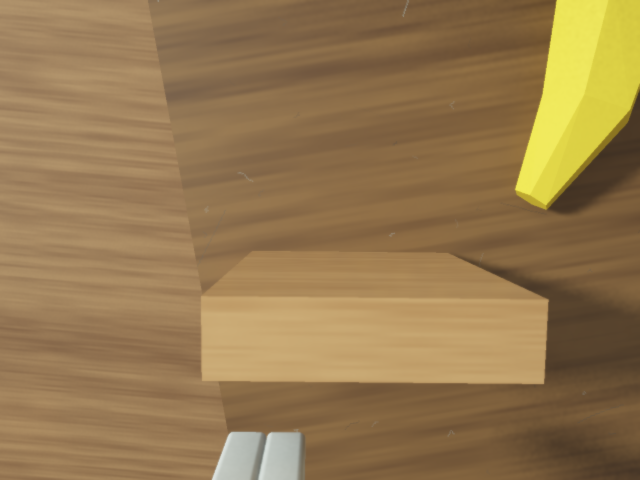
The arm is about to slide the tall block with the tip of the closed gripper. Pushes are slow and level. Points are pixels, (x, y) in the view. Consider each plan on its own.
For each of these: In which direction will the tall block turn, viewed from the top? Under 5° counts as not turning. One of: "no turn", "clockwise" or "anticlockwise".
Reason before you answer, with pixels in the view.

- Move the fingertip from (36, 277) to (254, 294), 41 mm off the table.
Center of mass: (358, 299)
The line of the push goes through the center of mass.
That leaves almost no lever to turn it.
Answer: no turn

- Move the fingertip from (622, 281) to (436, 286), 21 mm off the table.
Center of mass: (358, 299)
The line of the push goes through the center of mass.
That leaves almost no lever to turn it.
Answer: no turn
